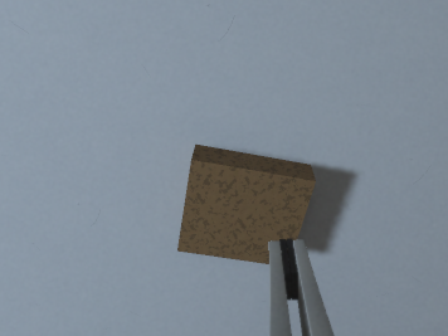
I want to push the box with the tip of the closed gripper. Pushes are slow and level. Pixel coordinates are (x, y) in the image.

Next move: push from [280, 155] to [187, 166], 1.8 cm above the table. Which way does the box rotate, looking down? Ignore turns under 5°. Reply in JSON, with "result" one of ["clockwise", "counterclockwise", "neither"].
{"result": "counterclockwise"}
